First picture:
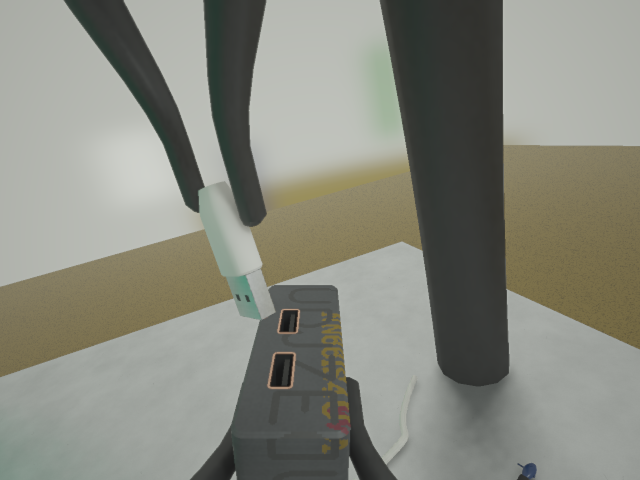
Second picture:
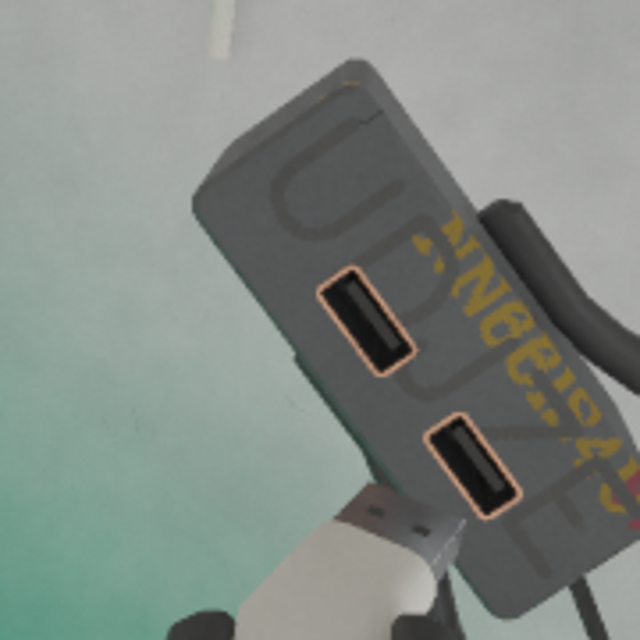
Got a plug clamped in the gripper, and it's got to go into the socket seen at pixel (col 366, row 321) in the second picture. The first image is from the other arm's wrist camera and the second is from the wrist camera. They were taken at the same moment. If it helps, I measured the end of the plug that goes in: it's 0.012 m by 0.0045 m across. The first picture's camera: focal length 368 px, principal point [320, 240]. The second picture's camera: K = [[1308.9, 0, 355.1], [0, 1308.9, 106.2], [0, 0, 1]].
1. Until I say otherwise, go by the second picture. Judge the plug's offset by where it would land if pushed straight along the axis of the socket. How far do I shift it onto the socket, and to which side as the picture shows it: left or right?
5.2 mm to the left

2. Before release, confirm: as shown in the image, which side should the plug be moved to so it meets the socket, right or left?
Left

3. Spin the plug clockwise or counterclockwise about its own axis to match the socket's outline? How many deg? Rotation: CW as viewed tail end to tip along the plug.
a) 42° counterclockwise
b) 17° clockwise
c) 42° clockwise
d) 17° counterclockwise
c

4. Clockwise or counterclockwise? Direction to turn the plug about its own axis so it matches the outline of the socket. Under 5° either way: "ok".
clockwise

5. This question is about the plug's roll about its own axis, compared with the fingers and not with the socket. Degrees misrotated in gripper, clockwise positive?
+12°

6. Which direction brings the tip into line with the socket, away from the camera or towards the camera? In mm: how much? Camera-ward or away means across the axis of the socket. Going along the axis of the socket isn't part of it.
towards, 18.3 mm

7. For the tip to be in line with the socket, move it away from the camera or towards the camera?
towards

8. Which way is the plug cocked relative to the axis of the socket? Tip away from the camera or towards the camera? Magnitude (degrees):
0°

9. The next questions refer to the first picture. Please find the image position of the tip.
[257, 314]

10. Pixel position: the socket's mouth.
[289, 320]

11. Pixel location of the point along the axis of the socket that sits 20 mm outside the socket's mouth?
[287, 263]

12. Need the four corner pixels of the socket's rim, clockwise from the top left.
[282, 310], [298, 310], [296, 332], [278, 332]

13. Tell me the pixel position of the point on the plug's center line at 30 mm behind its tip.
[217, 203]

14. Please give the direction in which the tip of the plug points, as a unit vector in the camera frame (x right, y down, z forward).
[0.30, 0.94, 0.14]

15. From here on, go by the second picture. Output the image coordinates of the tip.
[412, 517]

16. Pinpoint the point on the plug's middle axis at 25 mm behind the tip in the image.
[320, 629]

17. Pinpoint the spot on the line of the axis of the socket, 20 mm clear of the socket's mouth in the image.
[363, 379]

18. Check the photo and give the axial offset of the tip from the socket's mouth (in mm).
13.8 mm

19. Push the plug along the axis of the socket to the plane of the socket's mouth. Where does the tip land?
[410, 466]

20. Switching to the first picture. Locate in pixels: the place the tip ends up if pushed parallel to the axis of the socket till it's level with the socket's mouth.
[260, 358]

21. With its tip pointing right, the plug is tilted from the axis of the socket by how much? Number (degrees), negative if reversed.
16

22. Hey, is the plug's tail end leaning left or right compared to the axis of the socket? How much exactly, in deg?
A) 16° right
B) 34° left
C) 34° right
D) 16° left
D
